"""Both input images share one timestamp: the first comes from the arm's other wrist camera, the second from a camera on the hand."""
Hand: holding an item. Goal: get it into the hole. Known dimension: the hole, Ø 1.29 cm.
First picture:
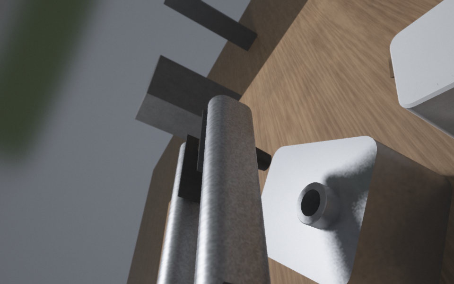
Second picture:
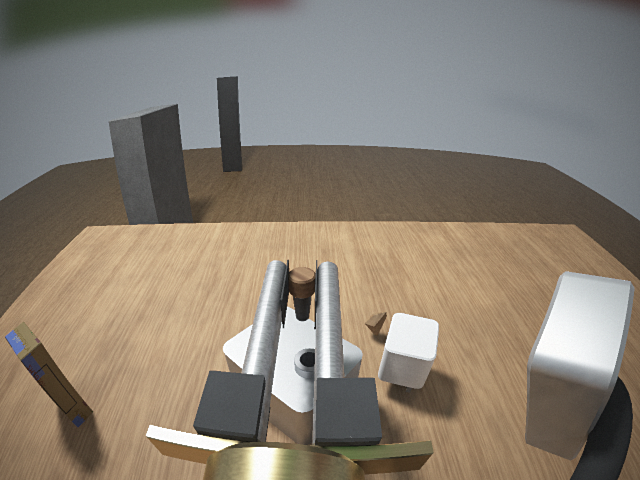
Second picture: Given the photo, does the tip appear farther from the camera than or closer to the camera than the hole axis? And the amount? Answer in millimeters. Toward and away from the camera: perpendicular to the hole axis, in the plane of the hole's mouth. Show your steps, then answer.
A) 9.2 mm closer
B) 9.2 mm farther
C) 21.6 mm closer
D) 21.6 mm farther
The second picture: tip at (302, 316), hole at (309, 359)
The first picture: tip at (266, 162), hole at (310, 202)
Let g be the gap along the axis, d the offset away from the second picture's camera, and s the offset to the right in the second picture
s ≈ -4.3 mm
In the second picture it looks 28.4 mm out along the axis: 0.62 g + 0.78 d + 0.01 s = 28.4
In the first picture it looks -10.8 mm across the axis (down is positive): -0.65 d - 0.76 s = -10.8
Solving: g = 18.6 mm, d = 21.6 mm
So: D
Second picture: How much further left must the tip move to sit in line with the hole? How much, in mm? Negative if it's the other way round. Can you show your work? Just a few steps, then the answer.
Tip at (302, 316), hole at (309, 359)
Gap along the axis ≈ 18.3 mm
Pushed straight in, it lands at (302, 335)
Its miss has a component of 6.4 px left
Scale that way ≈ 1.48 px/mm
Offset = 6.4 / 1.48 = 4.3 mm
So: -4.3
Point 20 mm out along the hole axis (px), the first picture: (275, 189)
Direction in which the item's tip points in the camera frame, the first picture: [0.87, 0.37, 0.34]
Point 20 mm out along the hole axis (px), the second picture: (309, 339)
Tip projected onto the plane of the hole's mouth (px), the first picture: (294, 174)
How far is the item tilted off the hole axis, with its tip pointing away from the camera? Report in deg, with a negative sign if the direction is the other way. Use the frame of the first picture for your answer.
0
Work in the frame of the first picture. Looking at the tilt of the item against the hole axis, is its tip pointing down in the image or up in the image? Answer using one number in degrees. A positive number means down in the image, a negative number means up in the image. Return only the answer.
0
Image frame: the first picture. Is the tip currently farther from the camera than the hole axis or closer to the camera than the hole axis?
Farther
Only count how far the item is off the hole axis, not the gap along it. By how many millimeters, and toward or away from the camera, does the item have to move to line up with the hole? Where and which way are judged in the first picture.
19.9 mm toward the camera.
